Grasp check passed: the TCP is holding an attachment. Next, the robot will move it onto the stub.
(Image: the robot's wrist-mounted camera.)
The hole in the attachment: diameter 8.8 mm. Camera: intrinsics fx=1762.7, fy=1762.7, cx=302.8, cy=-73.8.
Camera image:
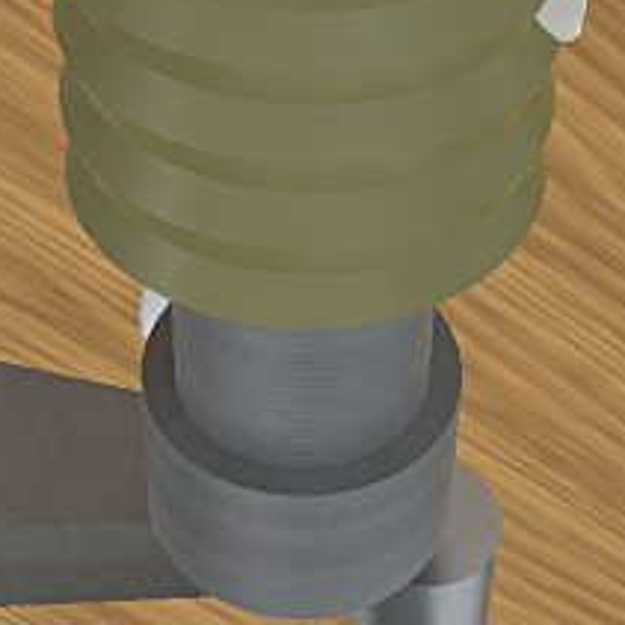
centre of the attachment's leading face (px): (299, 489)
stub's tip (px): (425, 518)
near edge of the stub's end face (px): (423, 585)
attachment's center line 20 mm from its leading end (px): (304, 209)
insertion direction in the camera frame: [-0.03, 0.80, 0.60]
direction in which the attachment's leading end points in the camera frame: [-0.01, 0.83, 0.55]
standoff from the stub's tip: 2.4 mm
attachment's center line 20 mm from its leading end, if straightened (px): (310, 225)
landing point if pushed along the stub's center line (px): (298, 517)

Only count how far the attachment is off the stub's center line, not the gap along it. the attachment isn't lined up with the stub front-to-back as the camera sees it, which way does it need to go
back, away from the camera

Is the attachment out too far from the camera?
No

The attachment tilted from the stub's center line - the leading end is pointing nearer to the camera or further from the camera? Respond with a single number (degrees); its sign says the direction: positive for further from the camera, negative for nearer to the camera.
-3

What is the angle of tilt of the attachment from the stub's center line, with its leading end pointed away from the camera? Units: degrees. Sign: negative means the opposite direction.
-3

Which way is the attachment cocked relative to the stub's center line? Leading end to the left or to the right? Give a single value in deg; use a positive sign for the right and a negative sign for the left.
+1
